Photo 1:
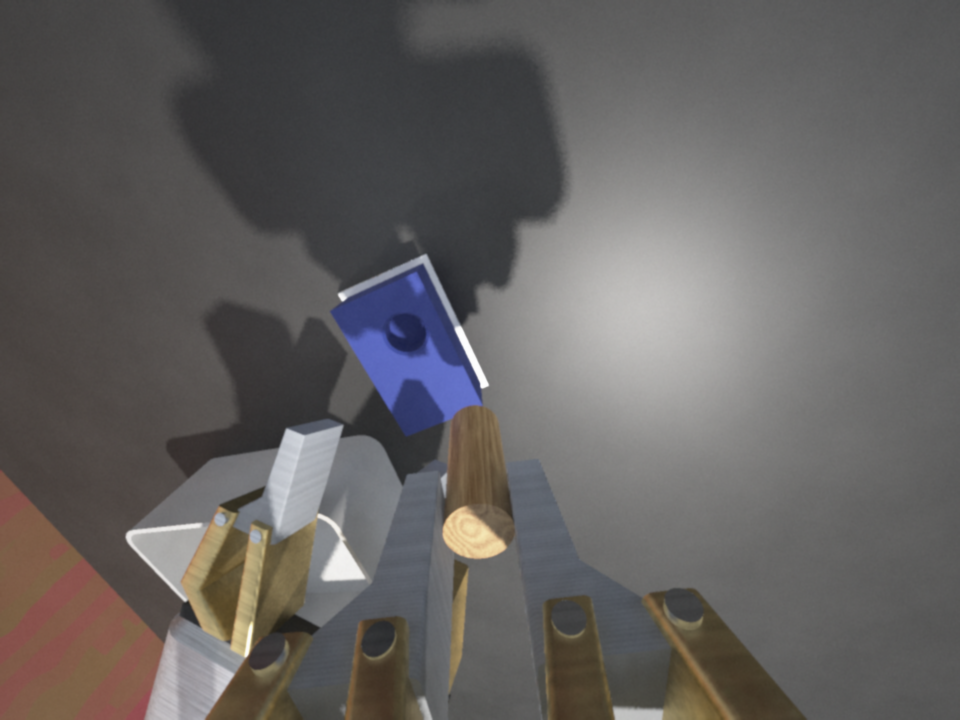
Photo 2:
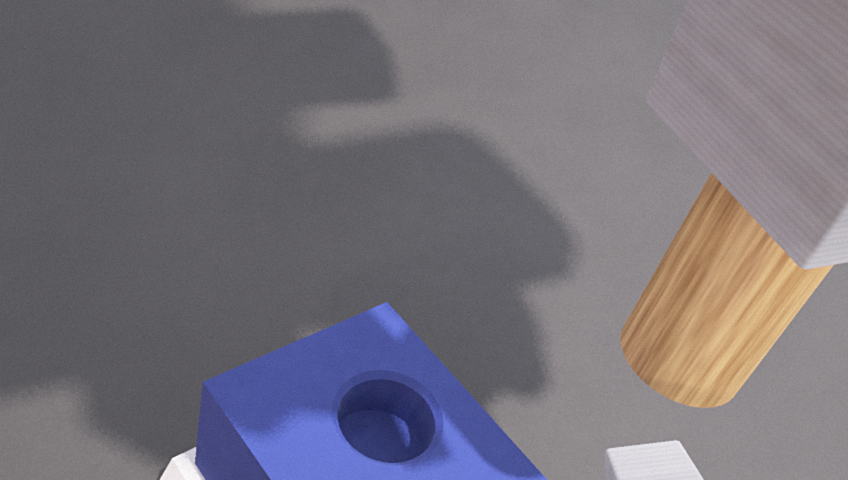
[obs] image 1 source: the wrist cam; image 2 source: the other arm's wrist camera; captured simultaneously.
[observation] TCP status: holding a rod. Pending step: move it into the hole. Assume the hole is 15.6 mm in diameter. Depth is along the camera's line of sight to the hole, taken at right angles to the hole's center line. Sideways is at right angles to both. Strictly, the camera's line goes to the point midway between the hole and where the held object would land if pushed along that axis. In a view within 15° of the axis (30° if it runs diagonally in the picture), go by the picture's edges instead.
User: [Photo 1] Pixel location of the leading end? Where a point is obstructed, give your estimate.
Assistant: (474, 426)
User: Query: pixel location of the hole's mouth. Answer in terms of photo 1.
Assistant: (405, 334)
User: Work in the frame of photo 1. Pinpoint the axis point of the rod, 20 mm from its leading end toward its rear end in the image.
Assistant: (476, 466)
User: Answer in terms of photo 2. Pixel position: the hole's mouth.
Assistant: (388, 415)
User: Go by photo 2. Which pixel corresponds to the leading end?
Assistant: (679, 356)
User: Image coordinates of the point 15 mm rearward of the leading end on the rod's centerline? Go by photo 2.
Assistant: (736, 270)
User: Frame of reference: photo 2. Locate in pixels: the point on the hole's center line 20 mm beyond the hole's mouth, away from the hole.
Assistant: (417, 331)
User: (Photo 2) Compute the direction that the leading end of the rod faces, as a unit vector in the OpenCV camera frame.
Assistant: [-0.23, 0.73, 0.64]
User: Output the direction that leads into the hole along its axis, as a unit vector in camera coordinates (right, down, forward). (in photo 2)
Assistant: [-0.23, 0.73, 0.65]
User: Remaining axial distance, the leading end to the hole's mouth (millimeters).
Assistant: 35 mm
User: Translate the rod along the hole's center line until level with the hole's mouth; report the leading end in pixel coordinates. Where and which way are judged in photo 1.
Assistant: (472, 378)
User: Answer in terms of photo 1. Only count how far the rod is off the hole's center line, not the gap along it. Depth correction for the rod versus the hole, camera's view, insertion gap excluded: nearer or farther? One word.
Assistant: nearer
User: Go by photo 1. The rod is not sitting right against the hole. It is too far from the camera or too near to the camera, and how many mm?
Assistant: Too far from the camera, by 14 mm.
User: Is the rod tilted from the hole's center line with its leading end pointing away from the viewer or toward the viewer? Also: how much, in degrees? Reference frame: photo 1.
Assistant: 0.6° away
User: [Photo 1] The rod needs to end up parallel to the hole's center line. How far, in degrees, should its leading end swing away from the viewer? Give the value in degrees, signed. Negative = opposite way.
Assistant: -0.6
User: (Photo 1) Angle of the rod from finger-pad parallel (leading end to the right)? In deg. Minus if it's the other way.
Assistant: -0.3
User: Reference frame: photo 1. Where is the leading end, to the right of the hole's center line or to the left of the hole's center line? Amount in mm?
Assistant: 29 mm right
